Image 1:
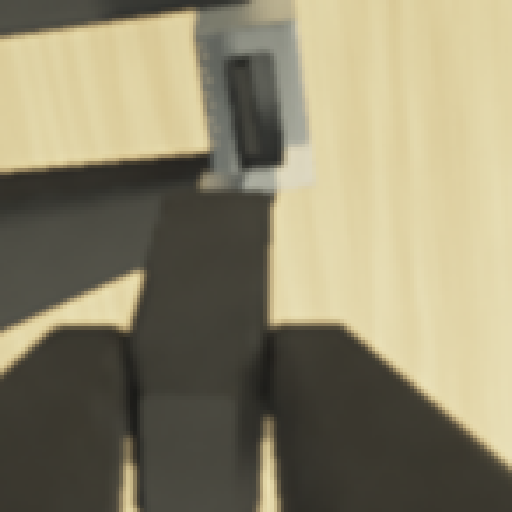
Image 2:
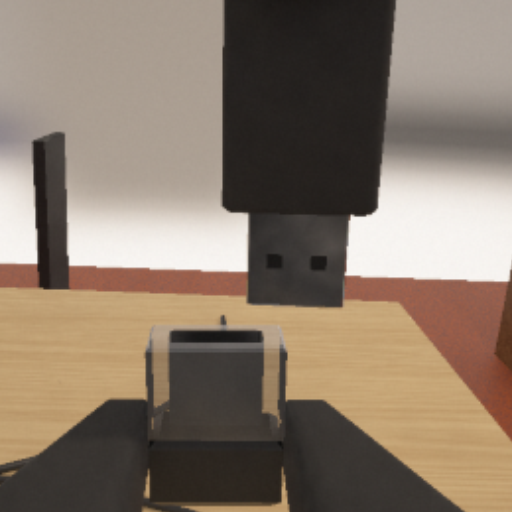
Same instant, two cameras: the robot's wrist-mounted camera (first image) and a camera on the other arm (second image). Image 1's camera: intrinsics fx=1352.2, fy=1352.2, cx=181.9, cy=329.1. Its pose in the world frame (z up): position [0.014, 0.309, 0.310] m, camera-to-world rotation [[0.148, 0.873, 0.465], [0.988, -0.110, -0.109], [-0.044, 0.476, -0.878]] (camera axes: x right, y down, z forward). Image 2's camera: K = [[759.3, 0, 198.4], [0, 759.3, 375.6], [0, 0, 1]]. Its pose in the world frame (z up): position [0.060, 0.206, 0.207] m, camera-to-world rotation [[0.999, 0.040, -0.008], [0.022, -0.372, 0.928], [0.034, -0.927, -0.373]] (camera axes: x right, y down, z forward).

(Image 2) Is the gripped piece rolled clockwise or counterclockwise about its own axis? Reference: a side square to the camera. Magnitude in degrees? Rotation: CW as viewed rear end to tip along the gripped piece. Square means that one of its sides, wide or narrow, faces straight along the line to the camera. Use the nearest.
clockwise, 1 deg

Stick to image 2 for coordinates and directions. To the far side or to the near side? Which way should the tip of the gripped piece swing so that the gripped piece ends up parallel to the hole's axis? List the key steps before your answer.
If it were straight, the gripped piece would be seen about 74° from end-on
It's seen about 72° from end-on
Its rear end leans 74 - 72 = 2° to the near side, so its tip points to the far side
=> near side

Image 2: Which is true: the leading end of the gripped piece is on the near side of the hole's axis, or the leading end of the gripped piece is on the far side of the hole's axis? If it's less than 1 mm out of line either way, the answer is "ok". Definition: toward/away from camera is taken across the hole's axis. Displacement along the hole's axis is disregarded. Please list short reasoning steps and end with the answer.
Image 2: tip at (294, 301), hole at (216, 336)
Image 1: tip at (225, 226), hole at (255, 112)
Let g be the gap along the axis, d the offset away from image 2's camera, and s the offset to the right in image 2
s ≈ 10.2 mm
In image 2 it looks 4.4 mm out along the axis: 0.95 g + 0.32 d - 0.02 s = 4.4
In image 1 it looks -3.3 mm across the axis (right is positive): 1.0 d + 0.06 s = -3.3
Solving: g = 6.2 mm, d = -3.9 mm
=> near side

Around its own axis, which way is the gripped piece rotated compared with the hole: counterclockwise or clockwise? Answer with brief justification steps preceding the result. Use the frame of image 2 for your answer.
Across its tip, its midline runs from (247, 299) to (343, 303)
Matched to the hole, that would run from (247, 301) to (342, 301)
So it's rolled about 8° clockwise
=> clockwise
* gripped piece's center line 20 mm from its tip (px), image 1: (212, 309)
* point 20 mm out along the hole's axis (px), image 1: (256, 177)
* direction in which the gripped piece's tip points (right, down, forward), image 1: [0.08, -0.45, 0.89]
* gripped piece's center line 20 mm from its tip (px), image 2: (302, 136)
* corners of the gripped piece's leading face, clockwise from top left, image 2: (249, 294), (342, 298), (343, 309), (245, 305)
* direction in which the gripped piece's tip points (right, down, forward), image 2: [0.01, 0.91, 0.40]
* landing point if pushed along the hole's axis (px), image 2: (293, 347)
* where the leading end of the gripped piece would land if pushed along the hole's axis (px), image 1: (226, 205)

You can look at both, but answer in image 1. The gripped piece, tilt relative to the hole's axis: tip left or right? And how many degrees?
right, 2 deg

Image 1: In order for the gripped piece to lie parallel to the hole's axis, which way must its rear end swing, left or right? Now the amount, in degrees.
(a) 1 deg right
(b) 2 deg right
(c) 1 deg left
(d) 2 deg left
b
